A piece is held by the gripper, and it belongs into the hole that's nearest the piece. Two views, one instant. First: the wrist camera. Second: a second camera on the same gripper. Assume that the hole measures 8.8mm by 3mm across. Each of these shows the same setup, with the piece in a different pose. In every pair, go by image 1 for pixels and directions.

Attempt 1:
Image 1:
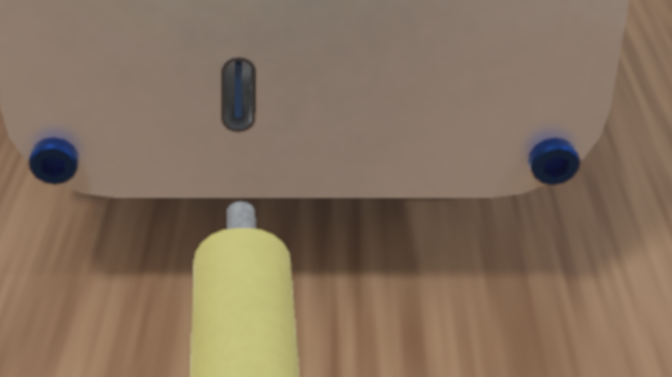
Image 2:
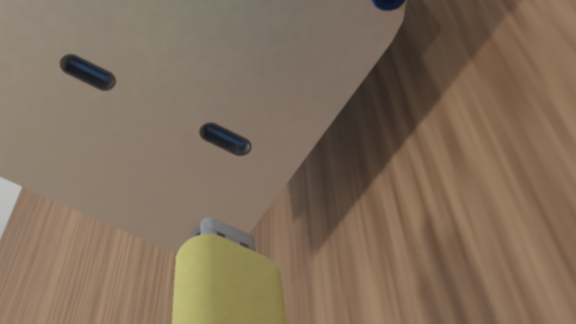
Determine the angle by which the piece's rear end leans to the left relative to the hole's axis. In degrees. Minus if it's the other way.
-0.1
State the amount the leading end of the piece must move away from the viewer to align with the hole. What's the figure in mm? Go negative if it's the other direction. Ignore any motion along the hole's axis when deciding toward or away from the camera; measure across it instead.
-0.1
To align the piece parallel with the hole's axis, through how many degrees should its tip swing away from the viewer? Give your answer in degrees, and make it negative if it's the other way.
+0.4
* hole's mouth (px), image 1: (238, 95)
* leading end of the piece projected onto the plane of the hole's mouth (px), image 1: (237, 95)

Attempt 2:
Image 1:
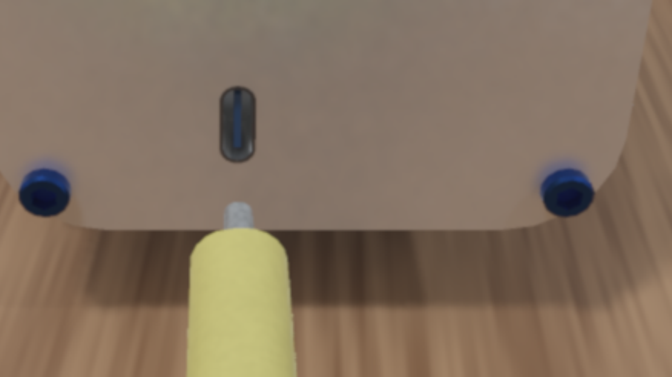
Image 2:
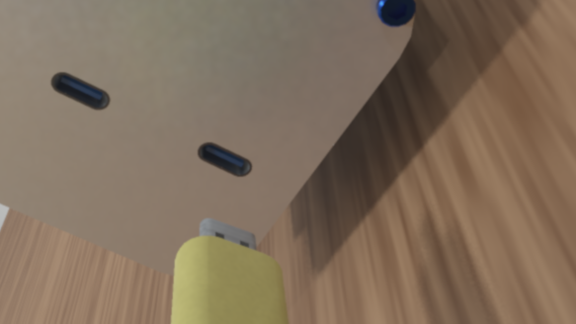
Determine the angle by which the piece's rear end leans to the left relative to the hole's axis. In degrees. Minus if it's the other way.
0.0
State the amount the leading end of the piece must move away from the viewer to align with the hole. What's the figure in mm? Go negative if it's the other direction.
-0.1
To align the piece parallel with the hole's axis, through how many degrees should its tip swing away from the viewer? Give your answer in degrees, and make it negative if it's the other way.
0.0
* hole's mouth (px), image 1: (237, 125)
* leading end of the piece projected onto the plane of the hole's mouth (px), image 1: (238, 125)

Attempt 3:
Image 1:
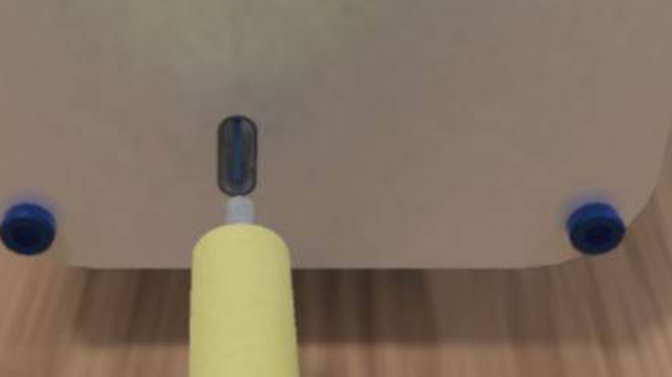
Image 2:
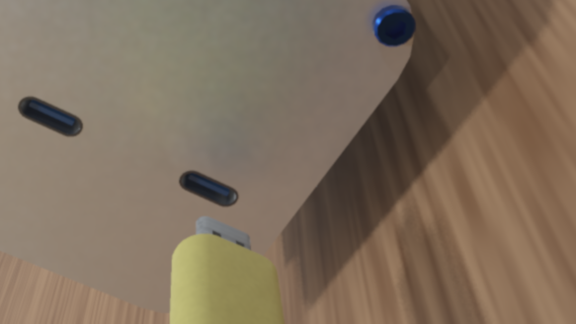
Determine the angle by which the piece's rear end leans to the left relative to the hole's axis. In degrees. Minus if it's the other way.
-0.1
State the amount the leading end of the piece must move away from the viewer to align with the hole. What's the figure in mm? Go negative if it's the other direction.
-2.2
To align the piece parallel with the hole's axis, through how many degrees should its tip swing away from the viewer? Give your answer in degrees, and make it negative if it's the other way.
+0.7
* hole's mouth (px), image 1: (237, 156)
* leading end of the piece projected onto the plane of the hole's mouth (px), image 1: (237, 175)

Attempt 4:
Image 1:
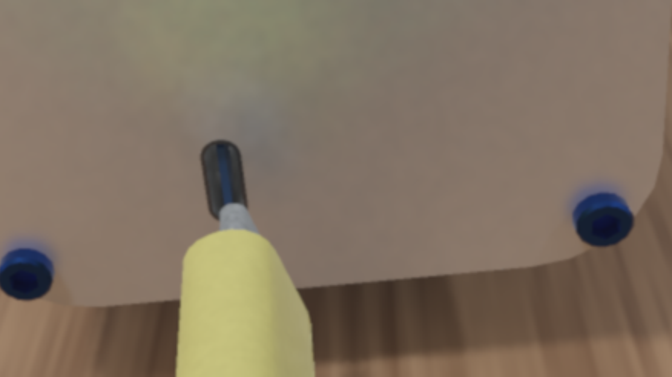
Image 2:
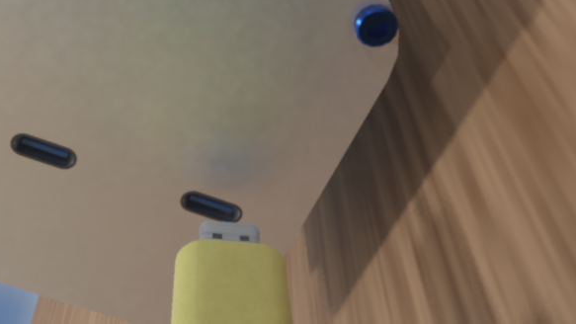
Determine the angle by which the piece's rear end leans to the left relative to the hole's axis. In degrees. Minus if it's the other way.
+0.7
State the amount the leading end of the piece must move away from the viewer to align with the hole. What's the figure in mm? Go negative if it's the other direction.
-1.8
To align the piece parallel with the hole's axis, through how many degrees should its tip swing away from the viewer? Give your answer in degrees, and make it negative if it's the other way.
+0.1
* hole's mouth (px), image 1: (224, 181)
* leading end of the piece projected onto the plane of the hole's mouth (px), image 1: (245, 196)
